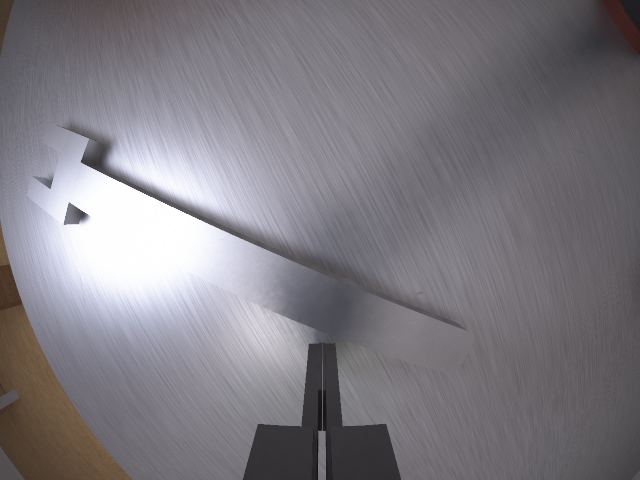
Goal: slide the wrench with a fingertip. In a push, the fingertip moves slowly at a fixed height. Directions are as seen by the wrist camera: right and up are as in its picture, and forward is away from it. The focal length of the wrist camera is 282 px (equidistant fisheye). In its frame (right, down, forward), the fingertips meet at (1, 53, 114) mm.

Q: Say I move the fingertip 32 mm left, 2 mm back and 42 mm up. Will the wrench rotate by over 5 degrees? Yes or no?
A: Yes

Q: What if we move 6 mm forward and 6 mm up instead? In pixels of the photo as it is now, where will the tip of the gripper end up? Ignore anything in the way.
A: (322, 343)

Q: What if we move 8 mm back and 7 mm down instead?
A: (322, 382)

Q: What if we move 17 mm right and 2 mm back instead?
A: (360, 362)

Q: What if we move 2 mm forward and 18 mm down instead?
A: (321, 393)
